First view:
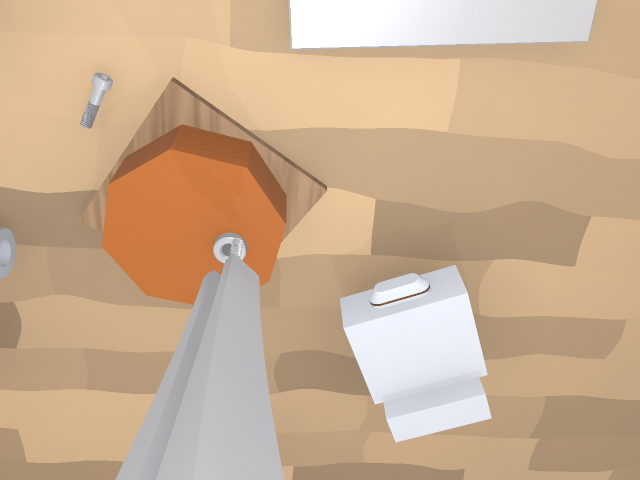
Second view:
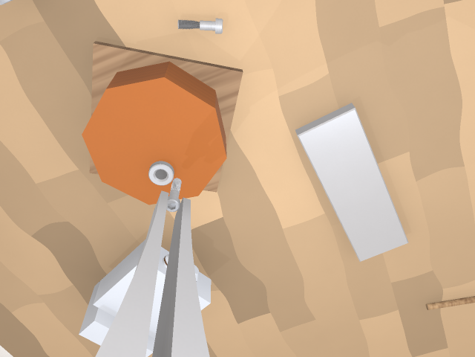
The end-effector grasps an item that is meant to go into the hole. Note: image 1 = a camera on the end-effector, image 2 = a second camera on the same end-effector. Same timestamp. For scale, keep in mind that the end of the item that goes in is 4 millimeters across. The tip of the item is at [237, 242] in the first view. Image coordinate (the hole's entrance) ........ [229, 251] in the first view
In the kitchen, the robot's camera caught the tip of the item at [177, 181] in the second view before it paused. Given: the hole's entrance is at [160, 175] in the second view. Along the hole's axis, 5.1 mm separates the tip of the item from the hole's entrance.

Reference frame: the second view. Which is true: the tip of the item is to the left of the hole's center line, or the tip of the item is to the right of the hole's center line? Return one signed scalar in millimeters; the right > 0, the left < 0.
7.5
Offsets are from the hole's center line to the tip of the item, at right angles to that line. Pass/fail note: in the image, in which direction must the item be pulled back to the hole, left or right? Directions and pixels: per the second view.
Left
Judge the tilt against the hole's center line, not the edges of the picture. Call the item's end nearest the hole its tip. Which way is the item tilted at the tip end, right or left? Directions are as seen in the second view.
Right
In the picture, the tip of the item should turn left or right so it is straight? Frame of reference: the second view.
left
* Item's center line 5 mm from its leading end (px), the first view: [236, 251]
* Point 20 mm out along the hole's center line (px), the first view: [223, 286]
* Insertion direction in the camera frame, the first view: [-0.04, -0.53, 0.85]
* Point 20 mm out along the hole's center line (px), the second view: [155, 200]
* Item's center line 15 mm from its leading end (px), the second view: [173, 200]
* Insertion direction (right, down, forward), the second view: [-0.04, -0.53, 0.85]
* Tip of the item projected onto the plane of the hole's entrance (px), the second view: [178, 175]
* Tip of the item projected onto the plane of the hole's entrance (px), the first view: [239, 234]
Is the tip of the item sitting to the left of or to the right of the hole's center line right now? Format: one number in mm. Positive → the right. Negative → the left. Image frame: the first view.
2.2
